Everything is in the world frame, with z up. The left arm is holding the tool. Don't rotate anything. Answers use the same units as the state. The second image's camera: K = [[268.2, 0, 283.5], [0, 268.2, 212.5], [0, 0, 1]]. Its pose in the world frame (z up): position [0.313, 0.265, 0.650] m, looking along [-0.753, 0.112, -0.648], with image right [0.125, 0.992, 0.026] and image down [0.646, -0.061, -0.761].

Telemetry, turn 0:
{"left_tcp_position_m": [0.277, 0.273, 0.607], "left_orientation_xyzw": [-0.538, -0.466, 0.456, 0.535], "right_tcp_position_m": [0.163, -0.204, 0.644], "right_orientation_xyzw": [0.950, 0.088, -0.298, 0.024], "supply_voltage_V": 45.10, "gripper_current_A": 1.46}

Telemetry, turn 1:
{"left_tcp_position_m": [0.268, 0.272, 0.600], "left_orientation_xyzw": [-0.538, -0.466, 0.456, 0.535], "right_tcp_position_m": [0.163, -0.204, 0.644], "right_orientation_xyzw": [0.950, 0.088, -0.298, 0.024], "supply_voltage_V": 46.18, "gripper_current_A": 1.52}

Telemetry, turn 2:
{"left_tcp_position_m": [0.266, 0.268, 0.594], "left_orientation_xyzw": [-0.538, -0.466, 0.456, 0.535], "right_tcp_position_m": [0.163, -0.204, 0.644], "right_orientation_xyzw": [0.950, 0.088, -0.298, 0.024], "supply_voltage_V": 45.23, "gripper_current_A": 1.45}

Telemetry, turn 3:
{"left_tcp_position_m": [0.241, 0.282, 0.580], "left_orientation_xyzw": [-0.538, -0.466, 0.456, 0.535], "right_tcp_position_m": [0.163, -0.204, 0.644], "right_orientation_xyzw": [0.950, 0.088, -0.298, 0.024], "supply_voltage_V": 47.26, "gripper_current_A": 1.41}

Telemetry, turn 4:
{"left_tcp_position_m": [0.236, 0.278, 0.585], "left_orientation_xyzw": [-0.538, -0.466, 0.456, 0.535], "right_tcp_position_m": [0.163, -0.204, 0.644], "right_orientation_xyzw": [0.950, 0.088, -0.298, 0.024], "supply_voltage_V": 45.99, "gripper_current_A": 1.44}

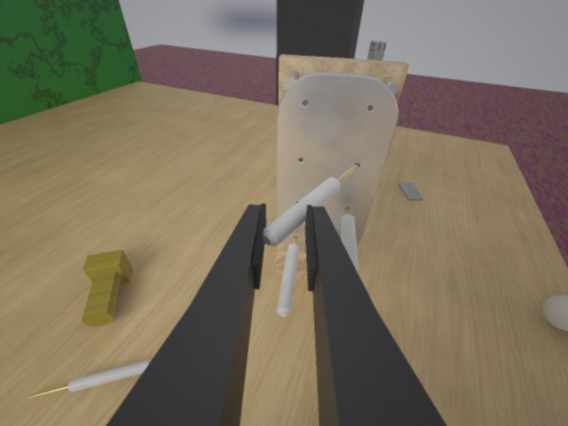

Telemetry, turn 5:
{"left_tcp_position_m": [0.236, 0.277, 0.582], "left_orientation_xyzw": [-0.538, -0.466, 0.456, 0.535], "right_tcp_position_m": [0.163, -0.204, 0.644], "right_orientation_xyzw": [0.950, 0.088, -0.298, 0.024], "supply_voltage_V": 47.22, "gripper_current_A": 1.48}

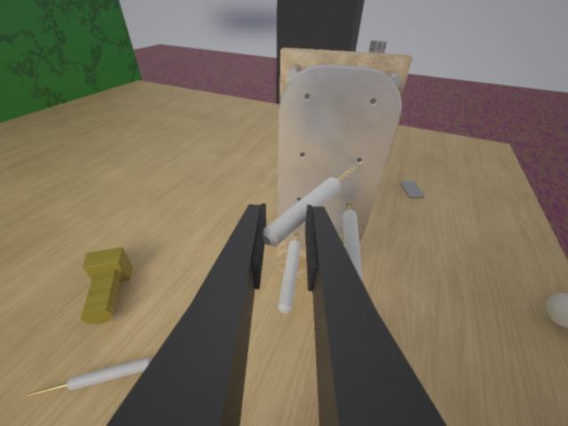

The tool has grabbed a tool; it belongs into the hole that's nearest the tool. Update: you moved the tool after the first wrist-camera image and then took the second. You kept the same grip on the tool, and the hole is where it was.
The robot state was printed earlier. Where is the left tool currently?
[0.236, 0.277, 0.582]
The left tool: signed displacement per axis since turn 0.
[-0.041, 0.004, -0.025]
